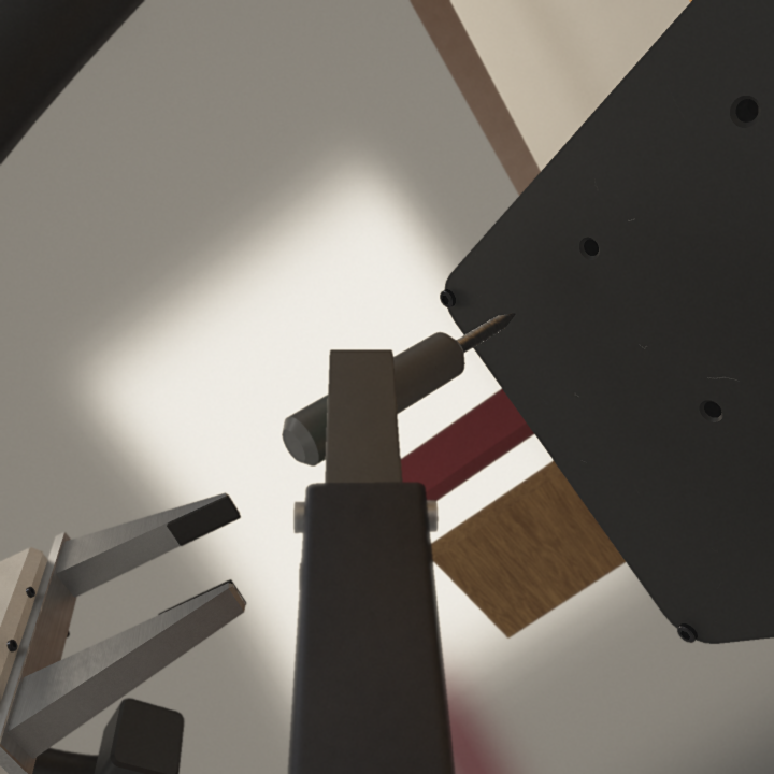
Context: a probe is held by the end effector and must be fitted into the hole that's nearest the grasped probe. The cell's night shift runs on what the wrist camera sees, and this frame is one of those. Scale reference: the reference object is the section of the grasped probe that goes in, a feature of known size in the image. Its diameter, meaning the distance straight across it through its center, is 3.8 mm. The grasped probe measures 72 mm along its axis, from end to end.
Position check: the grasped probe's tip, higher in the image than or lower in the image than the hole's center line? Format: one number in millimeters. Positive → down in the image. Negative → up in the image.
4.9
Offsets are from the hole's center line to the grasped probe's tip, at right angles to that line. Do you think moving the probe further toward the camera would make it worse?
No
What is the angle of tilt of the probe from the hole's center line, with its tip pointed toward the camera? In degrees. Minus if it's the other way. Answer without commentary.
0
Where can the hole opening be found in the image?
(589, 248)
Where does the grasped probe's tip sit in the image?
(514, 314)
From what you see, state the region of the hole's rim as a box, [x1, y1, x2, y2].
[582, 240, 596, 257]
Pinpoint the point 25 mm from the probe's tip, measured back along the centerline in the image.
(448, 353)
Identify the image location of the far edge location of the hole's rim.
(583, 252)
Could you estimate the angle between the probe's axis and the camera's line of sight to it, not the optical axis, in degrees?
47
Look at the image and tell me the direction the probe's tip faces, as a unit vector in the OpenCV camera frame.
[0.73, -0.44, 0.52]
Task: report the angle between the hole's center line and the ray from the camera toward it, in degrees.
40
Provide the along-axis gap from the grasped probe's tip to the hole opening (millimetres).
30.7
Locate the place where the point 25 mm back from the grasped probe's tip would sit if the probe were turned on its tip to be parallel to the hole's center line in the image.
(448, 353)
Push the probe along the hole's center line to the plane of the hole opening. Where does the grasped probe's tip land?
(584, 271)
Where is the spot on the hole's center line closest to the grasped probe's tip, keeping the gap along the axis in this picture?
(517, 290)
